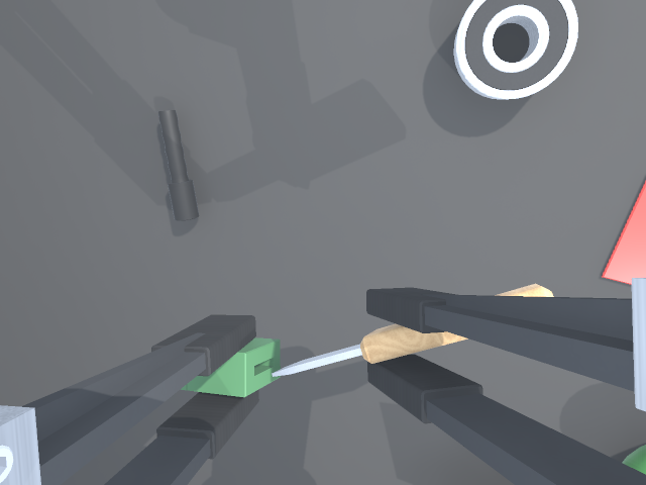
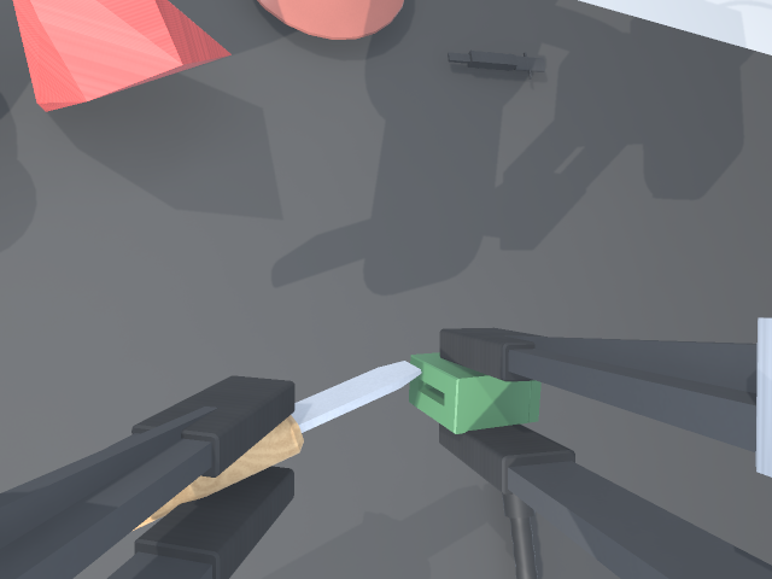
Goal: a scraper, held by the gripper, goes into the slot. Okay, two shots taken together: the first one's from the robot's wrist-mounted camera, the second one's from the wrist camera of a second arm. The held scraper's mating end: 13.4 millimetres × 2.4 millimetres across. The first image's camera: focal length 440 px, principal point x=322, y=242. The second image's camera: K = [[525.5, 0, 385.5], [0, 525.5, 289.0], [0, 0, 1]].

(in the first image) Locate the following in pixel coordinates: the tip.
x=278, y=371

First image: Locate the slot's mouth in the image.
x=264, y=366

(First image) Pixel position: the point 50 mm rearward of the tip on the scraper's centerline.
x=405, y=337

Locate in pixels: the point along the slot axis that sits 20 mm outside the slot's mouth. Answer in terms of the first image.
x=317, y=370

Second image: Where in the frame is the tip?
x=413, y=366

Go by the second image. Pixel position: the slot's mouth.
x=430, y=391

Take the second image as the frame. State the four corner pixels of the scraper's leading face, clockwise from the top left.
x=404, y=360, x=420, y=369, x=421, y=373, x=405, y=364

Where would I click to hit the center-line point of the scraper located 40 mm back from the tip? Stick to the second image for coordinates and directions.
x=280, y=425

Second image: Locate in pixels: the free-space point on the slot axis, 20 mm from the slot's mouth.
x=362, y=399

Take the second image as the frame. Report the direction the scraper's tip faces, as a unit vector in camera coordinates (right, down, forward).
[0.87, -0.32, 0.36]

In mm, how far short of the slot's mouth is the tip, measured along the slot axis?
0 mm

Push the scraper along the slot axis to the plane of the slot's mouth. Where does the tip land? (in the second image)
x=414, y=366

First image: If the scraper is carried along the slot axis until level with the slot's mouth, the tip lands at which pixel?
x=277, y=371

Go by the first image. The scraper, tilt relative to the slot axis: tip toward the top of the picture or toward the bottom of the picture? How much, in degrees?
Down, 17.4 degrees

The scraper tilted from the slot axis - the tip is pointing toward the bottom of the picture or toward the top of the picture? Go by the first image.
Down

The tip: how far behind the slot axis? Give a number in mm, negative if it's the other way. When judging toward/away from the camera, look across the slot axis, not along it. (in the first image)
+11

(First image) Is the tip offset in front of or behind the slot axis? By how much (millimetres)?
Behind, 11 mm

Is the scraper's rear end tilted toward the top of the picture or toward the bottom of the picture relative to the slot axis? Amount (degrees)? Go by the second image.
Down, 17.0 degrees

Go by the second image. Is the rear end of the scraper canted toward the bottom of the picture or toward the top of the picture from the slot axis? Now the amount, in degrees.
Down, 17.0 degrees
